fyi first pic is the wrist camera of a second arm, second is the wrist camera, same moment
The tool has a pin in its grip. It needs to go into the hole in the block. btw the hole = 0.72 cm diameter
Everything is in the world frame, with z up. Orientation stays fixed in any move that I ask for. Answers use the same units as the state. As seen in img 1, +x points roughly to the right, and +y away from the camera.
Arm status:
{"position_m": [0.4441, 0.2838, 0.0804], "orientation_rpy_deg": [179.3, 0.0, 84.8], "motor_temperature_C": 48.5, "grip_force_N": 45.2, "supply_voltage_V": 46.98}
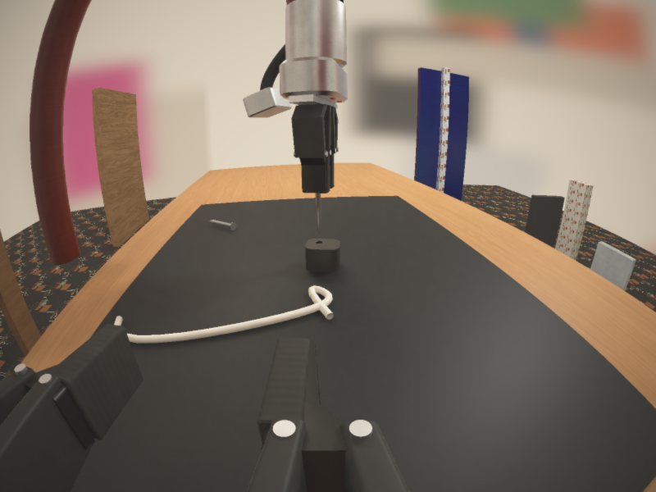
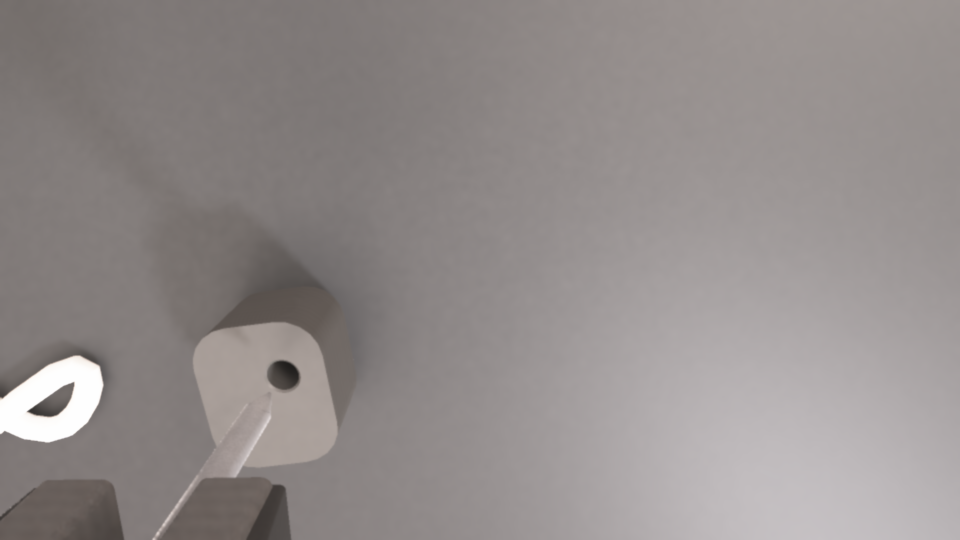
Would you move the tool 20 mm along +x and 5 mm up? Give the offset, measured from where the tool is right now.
[0.0200, 0.0000, 0.0050]
